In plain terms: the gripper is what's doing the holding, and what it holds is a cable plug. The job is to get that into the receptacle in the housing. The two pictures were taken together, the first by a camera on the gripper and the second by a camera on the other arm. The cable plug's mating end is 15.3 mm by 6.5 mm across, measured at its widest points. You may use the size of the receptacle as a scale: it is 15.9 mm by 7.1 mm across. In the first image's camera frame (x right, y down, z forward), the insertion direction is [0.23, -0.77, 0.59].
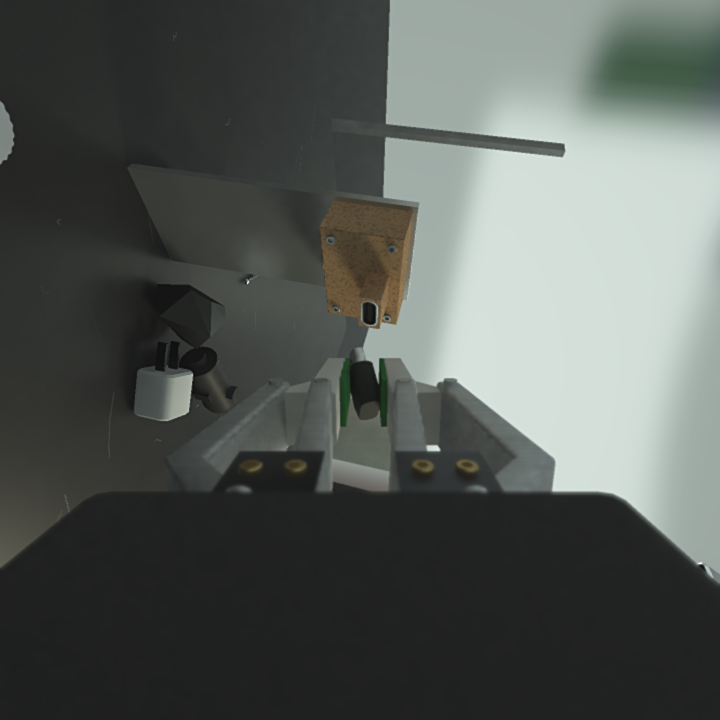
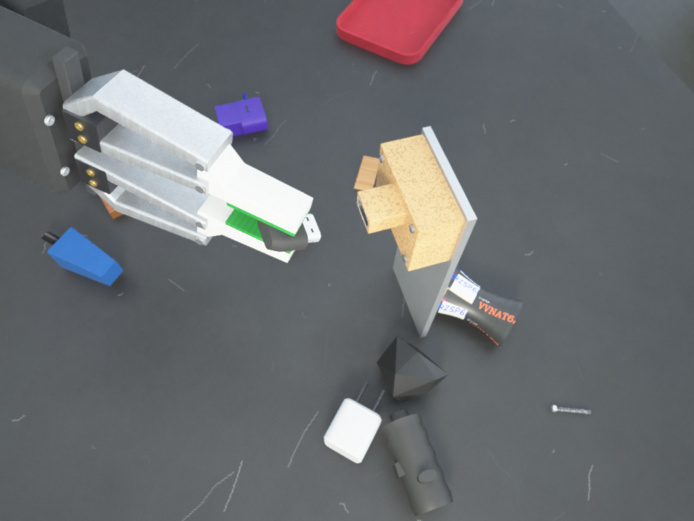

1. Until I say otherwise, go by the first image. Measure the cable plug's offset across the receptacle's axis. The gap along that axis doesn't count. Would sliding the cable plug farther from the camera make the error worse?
Yes

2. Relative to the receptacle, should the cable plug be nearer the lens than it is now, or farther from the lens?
Nearer

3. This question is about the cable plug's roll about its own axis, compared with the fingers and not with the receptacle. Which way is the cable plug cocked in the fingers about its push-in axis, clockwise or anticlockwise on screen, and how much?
clockwise, 6°

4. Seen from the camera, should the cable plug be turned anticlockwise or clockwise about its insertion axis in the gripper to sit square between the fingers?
Anticlockwise

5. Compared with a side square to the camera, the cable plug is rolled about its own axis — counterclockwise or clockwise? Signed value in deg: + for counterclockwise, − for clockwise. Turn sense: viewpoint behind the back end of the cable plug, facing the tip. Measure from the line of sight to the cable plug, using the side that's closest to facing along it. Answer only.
-12

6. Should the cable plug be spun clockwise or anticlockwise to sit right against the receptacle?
anticlockwise

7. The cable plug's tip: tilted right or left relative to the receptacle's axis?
Left
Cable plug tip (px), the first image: [356, 356]
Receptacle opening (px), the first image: [369, 313]
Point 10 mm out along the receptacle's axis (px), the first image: [364, 328]
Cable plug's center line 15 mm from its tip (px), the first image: [363, 384]
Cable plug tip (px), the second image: [314, 227]
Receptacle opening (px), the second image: [363, 212]
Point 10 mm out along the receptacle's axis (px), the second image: [344, 217]
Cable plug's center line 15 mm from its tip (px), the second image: [288, 229]
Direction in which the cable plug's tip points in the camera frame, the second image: [0.81, -0.11, 0.58]
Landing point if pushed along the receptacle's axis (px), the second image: [364, 215]
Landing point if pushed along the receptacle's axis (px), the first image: [369, 316]

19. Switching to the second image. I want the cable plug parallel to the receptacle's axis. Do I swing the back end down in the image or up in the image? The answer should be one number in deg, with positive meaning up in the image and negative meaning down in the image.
-8

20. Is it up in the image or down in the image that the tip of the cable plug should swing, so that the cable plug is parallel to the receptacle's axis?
Up

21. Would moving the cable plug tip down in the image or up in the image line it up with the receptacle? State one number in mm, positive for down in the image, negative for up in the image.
-1.5

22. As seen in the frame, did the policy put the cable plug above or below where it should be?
Below
